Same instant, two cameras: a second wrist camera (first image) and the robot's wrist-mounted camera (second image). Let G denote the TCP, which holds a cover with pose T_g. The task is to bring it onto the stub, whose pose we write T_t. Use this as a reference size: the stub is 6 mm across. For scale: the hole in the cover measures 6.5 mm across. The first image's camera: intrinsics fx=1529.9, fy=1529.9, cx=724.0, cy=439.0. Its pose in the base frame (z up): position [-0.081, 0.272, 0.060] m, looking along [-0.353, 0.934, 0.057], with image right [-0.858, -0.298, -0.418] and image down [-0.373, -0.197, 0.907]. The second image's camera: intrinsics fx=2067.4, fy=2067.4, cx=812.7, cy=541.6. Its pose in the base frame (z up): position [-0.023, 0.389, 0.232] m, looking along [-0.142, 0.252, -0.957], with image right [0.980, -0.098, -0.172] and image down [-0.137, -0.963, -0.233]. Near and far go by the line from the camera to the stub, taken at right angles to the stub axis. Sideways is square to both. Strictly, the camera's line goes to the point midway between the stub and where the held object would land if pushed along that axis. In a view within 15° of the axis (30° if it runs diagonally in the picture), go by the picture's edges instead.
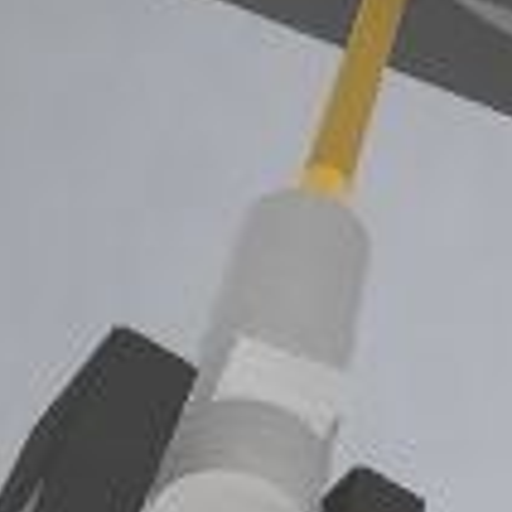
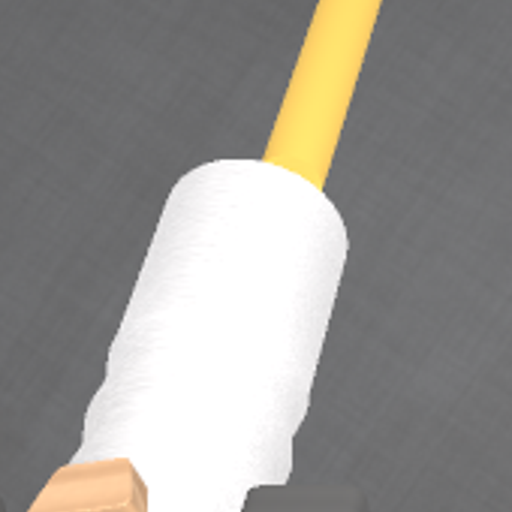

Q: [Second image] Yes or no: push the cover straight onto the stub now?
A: No. Swing the cover's tail end 3° nearer to the camera, pivoting on its leading end. Shift the cover 1 mm to the right and 2 mm further from the camera. Then push it straight on.
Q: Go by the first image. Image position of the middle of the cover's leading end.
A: (304, 244)
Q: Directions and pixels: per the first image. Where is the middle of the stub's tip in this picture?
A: (324, 186)
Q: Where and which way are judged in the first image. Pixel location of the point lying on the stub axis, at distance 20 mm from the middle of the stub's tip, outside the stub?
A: (295, 275)
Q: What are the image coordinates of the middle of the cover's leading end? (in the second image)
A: (257, 229)
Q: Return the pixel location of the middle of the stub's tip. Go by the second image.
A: (289, 182)
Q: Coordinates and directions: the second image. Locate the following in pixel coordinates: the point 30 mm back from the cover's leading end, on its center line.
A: (181, 469)
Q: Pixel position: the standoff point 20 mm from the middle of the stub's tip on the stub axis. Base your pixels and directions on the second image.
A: (245, 314)
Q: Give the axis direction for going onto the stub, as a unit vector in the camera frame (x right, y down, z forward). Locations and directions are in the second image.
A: [0.01, -0.69, 0.72]
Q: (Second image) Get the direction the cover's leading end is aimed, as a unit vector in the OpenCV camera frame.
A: [0.02, -0.74, 0.68]
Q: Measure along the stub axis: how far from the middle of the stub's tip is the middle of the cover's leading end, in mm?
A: 10 mm
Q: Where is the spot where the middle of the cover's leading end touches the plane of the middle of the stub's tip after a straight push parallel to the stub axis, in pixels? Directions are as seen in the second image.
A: (280, 163)
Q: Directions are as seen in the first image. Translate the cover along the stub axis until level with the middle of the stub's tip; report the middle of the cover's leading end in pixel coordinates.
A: (318, 199)
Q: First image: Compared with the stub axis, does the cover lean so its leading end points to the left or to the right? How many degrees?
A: Left, 2°
